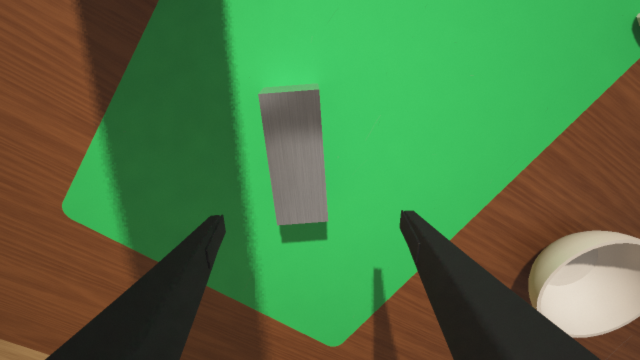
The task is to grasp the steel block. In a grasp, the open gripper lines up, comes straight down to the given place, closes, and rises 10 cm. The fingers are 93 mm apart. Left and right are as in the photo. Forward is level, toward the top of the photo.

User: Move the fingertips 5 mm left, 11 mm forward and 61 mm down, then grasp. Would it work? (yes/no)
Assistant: yes

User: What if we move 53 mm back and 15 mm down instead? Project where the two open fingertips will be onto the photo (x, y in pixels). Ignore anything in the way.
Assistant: (240, 282) and (385, 277)

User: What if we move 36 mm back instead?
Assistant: (232, 276) and (393, 272)

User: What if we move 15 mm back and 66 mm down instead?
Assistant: (248, 193) and (375, 190)
